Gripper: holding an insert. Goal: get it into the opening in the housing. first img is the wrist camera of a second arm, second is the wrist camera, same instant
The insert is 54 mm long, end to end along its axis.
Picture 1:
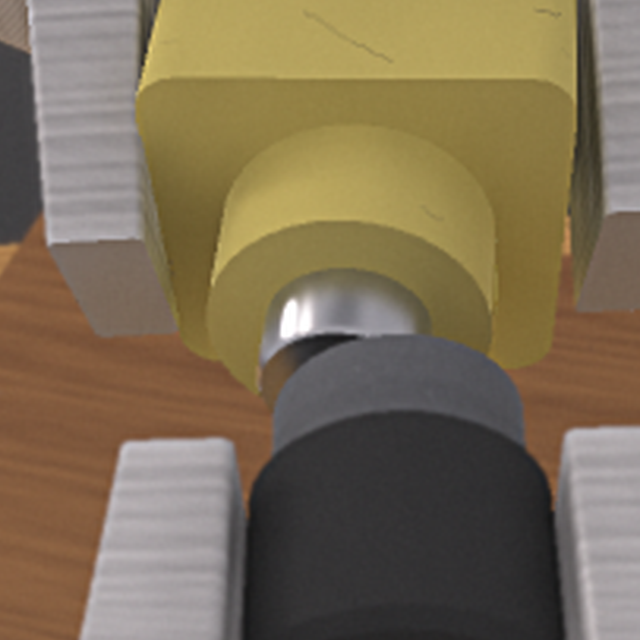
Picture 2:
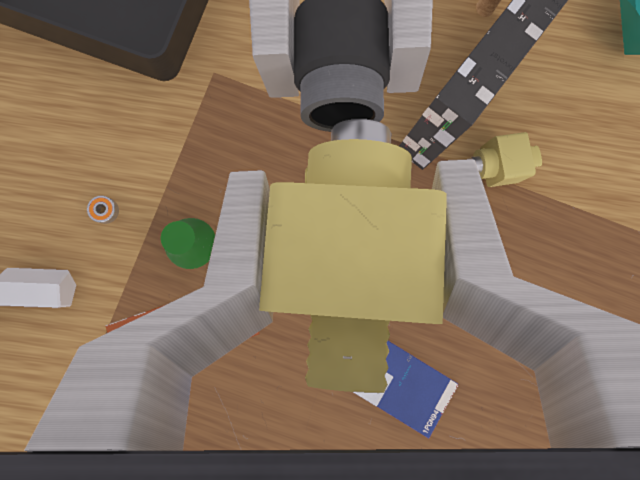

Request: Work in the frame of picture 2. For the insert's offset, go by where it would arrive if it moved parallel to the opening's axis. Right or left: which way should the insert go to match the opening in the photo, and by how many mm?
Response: Left, 4.1 mm
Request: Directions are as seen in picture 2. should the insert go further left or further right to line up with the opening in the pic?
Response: further left
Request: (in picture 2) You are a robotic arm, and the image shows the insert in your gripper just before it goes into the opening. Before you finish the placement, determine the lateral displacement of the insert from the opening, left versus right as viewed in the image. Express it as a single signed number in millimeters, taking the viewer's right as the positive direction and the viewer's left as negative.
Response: +4.1 mm
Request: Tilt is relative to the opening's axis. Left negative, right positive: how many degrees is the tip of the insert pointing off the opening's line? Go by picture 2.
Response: 4°
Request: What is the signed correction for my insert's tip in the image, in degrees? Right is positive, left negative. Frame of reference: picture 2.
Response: -4°
